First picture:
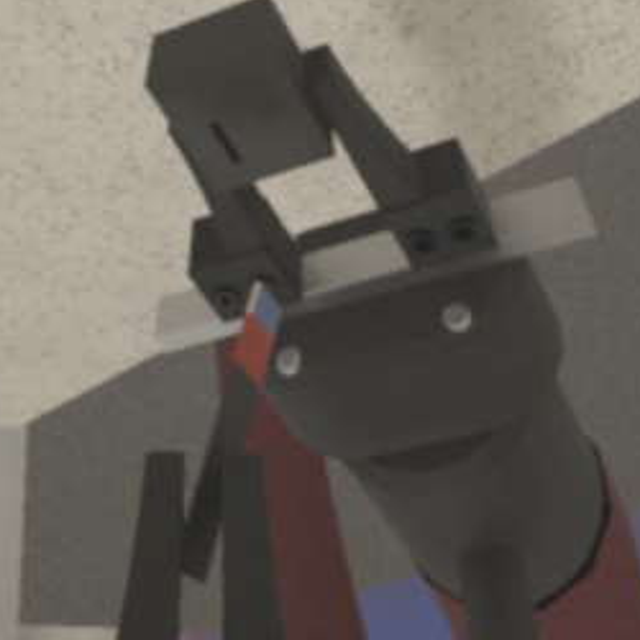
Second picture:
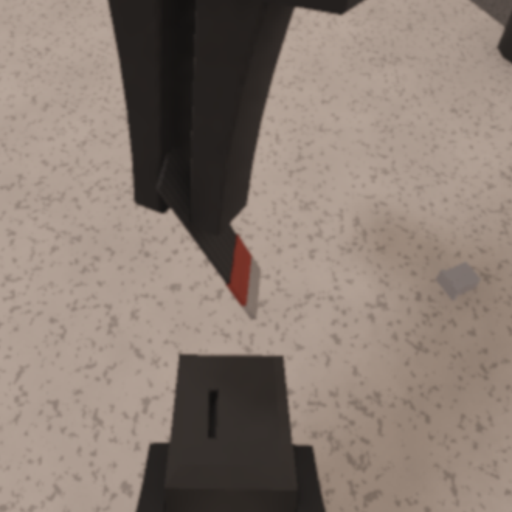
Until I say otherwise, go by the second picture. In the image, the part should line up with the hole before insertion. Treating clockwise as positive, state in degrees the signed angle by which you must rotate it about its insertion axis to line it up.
-9.8°
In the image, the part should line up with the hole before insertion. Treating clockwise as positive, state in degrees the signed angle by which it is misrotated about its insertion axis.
+9.8°
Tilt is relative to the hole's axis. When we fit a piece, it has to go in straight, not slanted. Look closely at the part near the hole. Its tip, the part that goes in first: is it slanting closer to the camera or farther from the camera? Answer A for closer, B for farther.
B
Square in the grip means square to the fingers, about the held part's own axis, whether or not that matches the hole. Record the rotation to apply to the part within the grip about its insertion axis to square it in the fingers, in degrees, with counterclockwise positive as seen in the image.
-22.0°
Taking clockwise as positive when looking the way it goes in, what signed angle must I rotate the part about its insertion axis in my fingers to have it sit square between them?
22.0°
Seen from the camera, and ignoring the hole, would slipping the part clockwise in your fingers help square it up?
Yes
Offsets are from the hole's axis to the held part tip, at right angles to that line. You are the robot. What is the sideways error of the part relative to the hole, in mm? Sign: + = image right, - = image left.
+7.5 mm
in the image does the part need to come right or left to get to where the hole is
left
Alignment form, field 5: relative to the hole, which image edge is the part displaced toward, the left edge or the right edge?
Right edge
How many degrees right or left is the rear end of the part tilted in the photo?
23.7° left.
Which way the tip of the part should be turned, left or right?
It should be turned to the left.
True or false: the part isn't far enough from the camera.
True
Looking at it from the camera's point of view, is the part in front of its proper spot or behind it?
front
